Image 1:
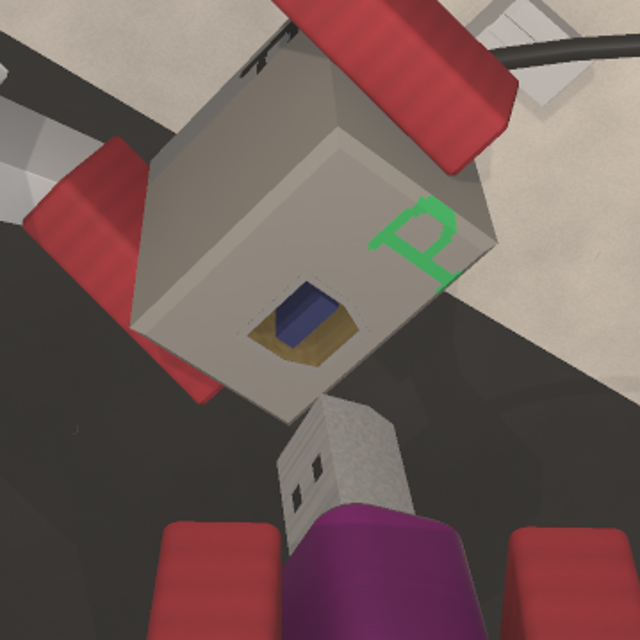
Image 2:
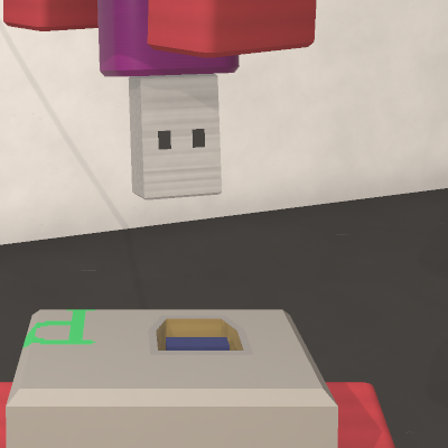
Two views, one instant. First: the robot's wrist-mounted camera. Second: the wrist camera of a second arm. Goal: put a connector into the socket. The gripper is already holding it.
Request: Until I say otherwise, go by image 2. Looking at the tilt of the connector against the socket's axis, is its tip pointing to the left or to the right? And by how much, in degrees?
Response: Right, 2°
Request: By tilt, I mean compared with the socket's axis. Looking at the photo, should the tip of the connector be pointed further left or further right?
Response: It should be pointed further left.
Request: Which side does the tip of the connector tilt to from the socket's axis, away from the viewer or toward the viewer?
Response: Toward
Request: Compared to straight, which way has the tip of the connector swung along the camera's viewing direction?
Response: Toward the camera
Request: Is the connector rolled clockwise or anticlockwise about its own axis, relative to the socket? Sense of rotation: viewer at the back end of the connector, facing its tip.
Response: Anticlockwise
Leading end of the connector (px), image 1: (337, 435)
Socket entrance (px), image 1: (307, 328)
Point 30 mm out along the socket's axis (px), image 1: (324, 620)
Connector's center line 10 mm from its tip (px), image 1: (358, 541)
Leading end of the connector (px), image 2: (171, 192)
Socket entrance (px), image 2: (197, 334)
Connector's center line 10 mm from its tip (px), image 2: (168, 94)
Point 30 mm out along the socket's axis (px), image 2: (198, 43)
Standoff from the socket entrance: 15 mm
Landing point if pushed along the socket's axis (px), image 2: (171, 333)
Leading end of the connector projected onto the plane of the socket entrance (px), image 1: (327, 312)
